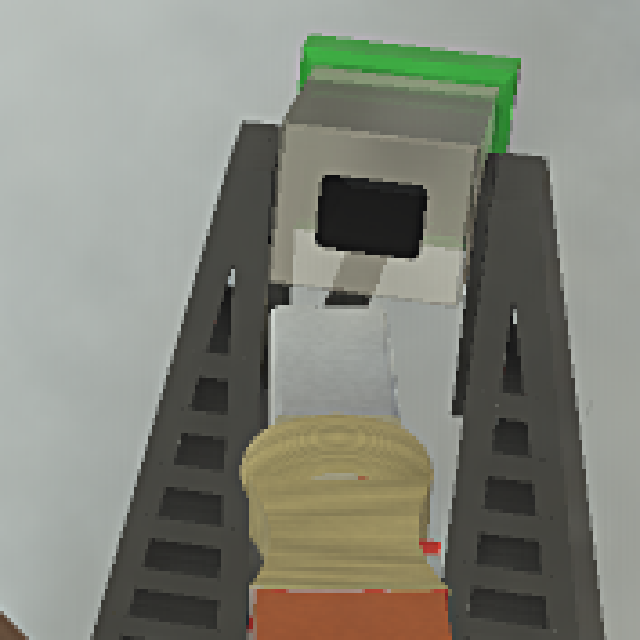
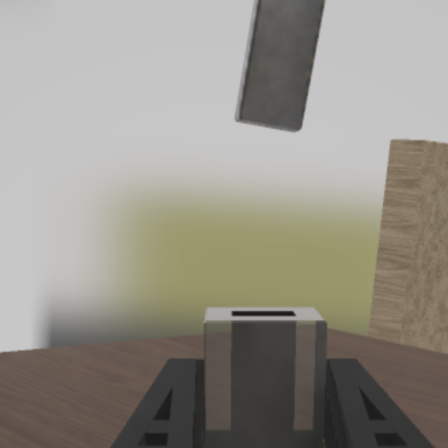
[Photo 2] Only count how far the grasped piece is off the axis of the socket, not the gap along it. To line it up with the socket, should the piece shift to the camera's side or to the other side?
the other side
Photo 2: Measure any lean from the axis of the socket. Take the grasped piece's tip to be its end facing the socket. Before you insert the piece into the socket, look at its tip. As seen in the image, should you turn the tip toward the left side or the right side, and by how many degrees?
The right side, 9.7 degrees
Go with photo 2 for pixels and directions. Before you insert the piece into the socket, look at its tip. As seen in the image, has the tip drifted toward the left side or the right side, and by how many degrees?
The left side, 9.7 degrees
